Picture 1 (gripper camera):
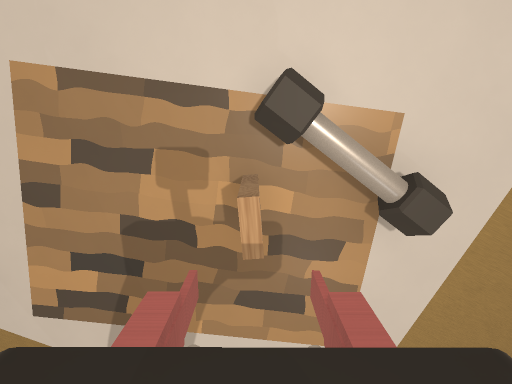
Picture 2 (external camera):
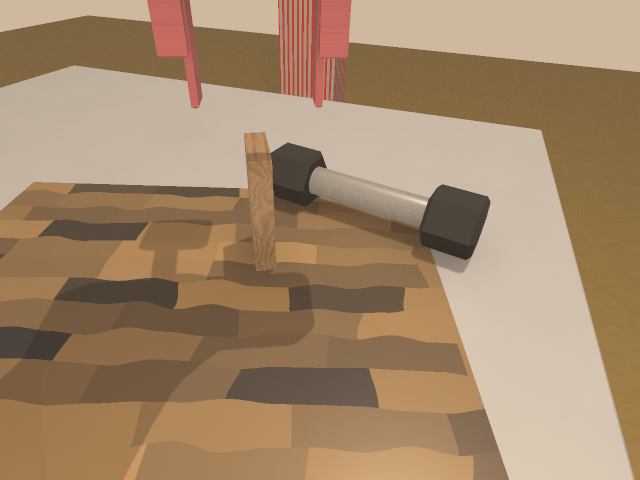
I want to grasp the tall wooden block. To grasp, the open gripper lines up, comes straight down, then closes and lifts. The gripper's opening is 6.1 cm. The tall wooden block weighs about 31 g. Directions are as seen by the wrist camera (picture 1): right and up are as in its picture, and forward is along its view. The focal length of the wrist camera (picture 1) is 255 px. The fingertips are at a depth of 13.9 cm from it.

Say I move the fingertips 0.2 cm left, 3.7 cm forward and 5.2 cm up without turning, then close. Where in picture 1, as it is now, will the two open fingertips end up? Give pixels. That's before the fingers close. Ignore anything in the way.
[207, 187] and [295, 187]

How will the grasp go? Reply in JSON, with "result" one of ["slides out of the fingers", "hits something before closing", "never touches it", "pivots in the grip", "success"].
{"result": "success"}

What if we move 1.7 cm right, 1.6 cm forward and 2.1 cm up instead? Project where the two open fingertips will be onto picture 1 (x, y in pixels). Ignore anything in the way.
[232, 238] and [332, 239]

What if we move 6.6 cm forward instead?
[216, 253] and [293, 253]

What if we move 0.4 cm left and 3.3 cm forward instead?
[203, 264] and [294, 265]

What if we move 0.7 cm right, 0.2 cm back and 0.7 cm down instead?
[209, 297] and [323, 297]

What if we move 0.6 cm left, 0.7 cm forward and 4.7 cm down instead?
[190, 359] and [296, 360]

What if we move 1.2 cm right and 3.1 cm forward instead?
[226, 266] and [318, 266]

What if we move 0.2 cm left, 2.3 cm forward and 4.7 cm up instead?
[202, 195] and [299, 195]
